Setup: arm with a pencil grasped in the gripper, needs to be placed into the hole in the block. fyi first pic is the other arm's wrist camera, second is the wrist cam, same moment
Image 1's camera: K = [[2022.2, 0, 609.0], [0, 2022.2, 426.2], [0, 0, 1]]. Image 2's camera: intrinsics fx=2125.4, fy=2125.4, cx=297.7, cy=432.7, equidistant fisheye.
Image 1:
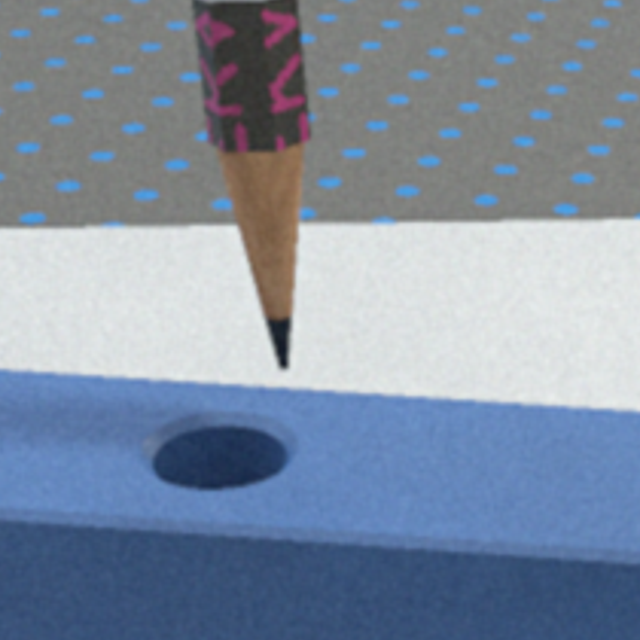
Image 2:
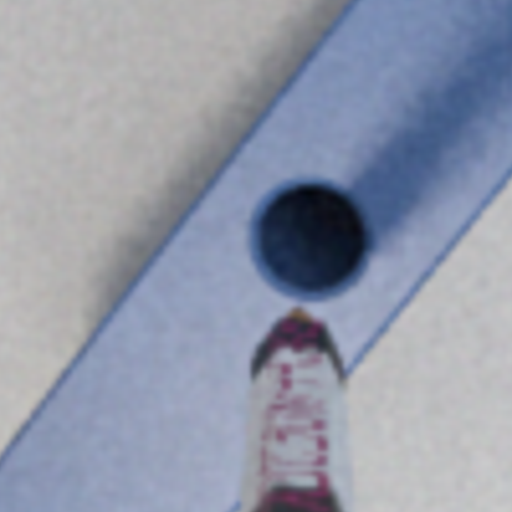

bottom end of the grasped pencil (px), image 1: [283, 369]
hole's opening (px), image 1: [219, 449]
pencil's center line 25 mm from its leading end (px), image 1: [255, 99]
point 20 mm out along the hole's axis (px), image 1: [206, 250]
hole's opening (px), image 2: [310, 239]
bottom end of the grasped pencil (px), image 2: [298, 309]
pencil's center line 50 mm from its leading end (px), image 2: [298, 438]
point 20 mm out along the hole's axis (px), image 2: [282, 274]
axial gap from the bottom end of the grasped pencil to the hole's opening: 6.7 mm
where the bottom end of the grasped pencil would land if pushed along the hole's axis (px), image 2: [306, 296]
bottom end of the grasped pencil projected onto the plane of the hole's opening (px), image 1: [287, 432]
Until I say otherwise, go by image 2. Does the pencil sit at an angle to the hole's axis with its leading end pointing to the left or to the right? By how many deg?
left, 8.5°
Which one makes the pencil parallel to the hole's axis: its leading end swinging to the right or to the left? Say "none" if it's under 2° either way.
right
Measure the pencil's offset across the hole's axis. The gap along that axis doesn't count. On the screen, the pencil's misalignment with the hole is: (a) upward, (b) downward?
(b) downward
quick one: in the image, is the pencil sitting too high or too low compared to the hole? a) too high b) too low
b
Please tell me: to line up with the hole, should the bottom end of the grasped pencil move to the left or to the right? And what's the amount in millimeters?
right, 0.4 mm
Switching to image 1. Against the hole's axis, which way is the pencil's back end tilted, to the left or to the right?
left
